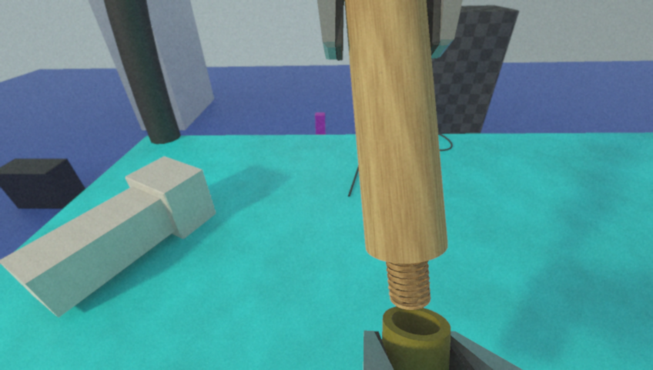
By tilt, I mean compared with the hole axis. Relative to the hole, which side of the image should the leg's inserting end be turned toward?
Left
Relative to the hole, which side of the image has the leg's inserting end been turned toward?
Right
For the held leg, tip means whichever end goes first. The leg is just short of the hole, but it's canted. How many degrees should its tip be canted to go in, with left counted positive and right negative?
+6°
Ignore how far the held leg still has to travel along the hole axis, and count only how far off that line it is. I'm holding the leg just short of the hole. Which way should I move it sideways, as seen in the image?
Right.
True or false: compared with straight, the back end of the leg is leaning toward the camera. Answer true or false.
true
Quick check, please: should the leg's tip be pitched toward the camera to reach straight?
Yes
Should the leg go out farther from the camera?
No
